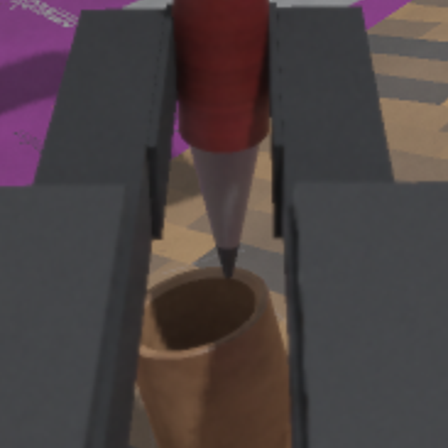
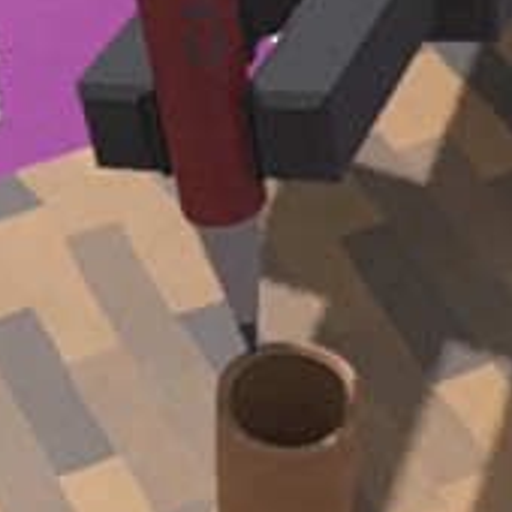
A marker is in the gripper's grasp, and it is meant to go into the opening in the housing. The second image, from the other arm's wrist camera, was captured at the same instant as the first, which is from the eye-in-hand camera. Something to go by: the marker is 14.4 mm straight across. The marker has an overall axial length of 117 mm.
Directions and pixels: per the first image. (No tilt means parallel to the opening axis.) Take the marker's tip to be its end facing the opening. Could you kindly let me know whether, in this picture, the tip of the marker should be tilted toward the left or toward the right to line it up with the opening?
The tip should be tilted toward the right.
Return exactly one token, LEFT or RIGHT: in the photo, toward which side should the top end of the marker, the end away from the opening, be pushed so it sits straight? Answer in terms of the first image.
LEFT
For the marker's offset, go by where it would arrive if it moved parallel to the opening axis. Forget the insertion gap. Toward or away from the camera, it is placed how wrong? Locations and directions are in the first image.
Too much toward the camera
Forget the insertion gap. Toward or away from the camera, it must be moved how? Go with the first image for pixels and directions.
Away from the camera
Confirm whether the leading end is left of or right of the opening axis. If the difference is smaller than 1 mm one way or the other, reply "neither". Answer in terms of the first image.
Right
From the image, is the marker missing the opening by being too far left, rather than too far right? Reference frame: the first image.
No
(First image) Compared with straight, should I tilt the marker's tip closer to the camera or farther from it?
Closer to the camera.
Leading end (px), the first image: [228, 275]
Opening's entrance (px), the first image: [193, 308]
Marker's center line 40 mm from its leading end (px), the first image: [222, 71]
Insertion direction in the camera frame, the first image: [0.25, 0.91, 0.34]
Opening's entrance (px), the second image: [289, 395]
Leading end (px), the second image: [252, 351]
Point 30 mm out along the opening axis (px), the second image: [295, 273]
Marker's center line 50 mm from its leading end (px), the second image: [201, 83]
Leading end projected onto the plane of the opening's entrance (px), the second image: [252, 375]
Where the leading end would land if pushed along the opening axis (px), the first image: [237, 306]
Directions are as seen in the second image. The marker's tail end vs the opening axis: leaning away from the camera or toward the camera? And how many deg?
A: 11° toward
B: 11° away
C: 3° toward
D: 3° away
B
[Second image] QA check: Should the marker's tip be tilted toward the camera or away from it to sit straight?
The tip should be tilted 11° away from the camera.
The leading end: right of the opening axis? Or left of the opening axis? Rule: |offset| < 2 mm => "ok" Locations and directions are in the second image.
Left
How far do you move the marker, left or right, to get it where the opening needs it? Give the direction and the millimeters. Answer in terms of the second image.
6.9 mm right
